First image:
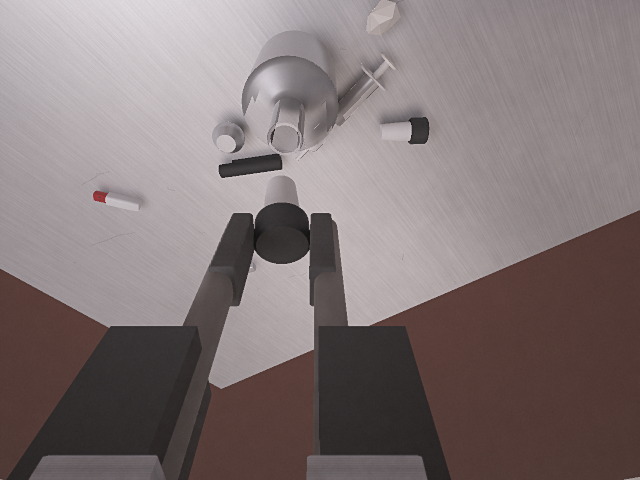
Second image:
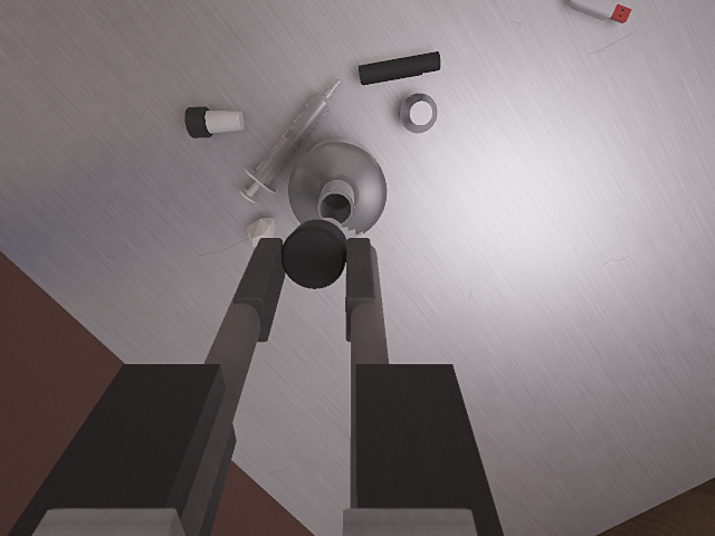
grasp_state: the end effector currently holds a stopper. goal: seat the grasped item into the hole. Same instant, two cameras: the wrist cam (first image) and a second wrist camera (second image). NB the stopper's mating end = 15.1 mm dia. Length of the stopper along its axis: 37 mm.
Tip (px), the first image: [281, 187]
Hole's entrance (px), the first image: [285, 139]
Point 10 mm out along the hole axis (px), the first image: [283, 148]
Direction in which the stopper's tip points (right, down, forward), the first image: [-0.08, -0.67, 0.74]
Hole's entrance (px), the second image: [335, 209]
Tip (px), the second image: [328, 233]
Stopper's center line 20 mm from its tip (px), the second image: [320, 245]
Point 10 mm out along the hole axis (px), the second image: [334, 213]
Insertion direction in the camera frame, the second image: [-0.01, -0.33, 0.94]
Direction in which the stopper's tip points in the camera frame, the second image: [0.08, -0.29, 0.95]
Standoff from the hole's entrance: 47 mm
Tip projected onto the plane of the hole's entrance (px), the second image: [332, 208]
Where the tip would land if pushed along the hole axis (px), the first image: [288, 139]
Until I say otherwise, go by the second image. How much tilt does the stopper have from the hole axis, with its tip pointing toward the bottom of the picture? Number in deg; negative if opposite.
2
